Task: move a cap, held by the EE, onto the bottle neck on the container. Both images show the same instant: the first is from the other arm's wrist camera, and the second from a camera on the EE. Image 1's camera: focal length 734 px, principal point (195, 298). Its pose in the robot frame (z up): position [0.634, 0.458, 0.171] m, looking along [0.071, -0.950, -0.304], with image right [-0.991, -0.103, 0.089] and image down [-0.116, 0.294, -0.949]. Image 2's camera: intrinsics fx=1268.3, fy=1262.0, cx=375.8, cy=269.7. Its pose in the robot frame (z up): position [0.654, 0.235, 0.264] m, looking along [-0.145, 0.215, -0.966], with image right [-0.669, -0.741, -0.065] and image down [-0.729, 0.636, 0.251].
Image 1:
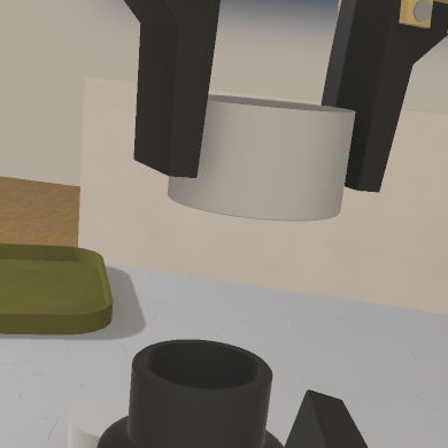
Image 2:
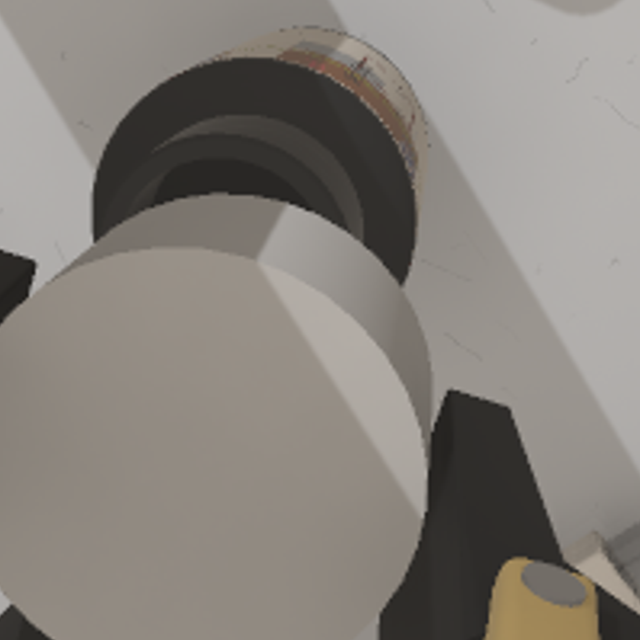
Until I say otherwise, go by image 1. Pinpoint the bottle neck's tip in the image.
(202, 364)
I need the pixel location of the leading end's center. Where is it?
(253, 202)
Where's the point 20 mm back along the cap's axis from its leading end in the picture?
(262, 117)
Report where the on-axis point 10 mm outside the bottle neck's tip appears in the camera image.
(206, 326)
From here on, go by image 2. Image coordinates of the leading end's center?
(234, 387)
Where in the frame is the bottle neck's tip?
(222, 263)
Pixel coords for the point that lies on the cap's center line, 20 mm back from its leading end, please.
(195, 463)
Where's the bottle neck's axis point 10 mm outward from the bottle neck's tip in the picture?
(208, 282)
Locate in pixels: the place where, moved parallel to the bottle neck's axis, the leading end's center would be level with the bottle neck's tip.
(287, 284)
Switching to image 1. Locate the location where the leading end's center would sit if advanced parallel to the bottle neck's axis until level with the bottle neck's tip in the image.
(235, 361)
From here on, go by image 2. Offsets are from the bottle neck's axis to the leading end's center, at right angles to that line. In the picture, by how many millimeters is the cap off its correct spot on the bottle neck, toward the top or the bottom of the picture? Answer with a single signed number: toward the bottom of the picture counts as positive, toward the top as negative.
+3 mm
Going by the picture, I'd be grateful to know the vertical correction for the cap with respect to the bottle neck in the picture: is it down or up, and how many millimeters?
Up, 3 mm
